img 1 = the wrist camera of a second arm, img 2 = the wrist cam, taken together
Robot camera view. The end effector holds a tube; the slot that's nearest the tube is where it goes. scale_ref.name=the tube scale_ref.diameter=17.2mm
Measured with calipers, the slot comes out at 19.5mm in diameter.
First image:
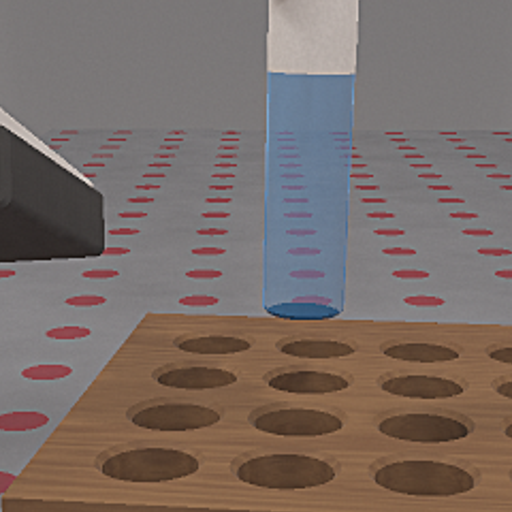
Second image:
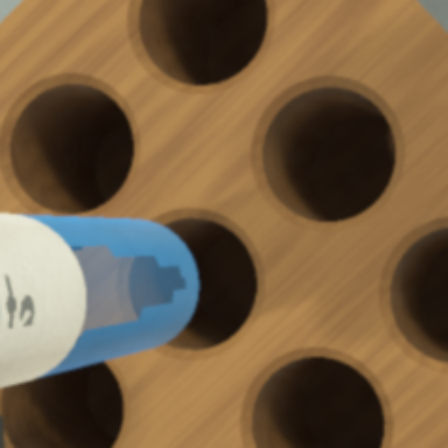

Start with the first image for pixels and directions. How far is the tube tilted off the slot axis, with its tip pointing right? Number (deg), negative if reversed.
-1
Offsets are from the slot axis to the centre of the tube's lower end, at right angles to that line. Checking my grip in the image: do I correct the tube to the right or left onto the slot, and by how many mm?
Left, 1 mm
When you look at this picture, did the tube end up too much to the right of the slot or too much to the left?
right
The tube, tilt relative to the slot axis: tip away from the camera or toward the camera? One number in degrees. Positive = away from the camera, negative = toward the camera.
-1
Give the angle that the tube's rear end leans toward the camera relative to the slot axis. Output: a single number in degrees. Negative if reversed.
-1
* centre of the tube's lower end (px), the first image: (303, 311)
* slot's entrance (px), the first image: (298, 418)
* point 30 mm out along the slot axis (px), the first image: (300, 284)
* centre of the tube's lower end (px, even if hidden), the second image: (136, 284)
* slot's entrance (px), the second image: (190, 284)
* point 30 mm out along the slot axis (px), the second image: (131, 283)
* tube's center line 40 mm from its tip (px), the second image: (32, 296)
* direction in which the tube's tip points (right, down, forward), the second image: [0.23, -0.04, 0.97]
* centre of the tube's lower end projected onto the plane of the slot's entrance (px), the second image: (184, 285)
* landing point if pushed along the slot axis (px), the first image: (301, 419)
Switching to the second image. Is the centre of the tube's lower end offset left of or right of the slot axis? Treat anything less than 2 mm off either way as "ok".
ok
